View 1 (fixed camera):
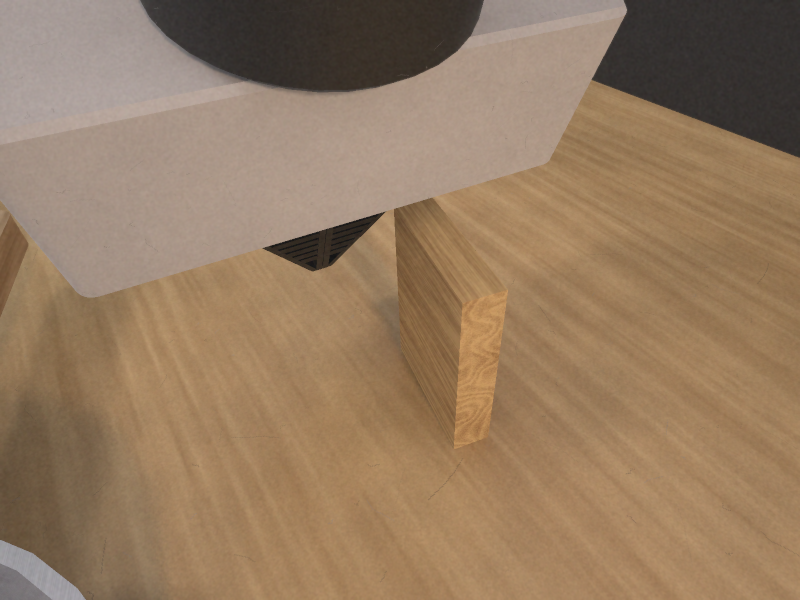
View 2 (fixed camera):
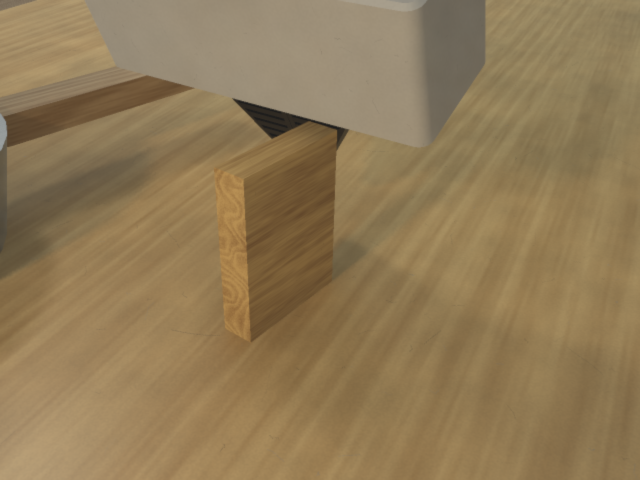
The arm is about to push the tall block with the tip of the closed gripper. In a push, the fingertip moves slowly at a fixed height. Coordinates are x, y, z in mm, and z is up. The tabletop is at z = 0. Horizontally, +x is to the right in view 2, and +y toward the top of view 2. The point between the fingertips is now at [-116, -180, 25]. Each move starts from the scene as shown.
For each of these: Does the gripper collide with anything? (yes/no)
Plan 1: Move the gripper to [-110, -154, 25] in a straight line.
no
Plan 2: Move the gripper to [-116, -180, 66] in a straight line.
no
